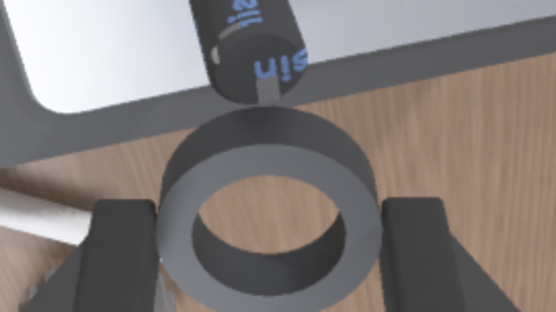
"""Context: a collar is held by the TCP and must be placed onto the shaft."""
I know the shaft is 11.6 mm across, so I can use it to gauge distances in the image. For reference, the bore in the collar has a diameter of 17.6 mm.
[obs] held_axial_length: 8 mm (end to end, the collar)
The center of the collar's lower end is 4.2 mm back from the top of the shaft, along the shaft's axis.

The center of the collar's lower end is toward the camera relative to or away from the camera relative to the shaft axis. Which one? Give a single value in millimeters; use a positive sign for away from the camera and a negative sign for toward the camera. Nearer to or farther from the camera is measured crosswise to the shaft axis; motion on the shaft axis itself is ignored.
+16

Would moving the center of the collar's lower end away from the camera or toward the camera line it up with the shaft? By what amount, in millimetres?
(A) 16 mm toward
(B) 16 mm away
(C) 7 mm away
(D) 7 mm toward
A

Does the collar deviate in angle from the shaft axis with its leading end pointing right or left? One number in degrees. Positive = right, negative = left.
+9

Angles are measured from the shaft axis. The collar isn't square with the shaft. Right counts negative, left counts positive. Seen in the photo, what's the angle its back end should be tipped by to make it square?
-9°

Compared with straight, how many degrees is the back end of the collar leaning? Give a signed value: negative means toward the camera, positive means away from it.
-12°

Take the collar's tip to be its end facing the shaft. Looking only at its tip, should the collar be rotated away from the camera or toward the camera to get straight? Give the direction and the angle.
Toward the camera, 12°
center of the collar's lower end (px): (268, 196)
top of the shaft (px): (259, 69)
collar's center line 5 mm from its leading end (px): (268, 222)
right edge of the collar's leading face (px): (374, 175)
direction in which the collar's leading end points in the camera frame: [0.03, -0.56, 0.83]
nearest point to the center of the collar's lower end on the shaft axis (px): (266, 93)
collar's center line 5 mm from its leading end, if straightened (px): (277, 227)
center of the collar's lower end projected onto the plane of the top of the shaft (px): (261, 172)
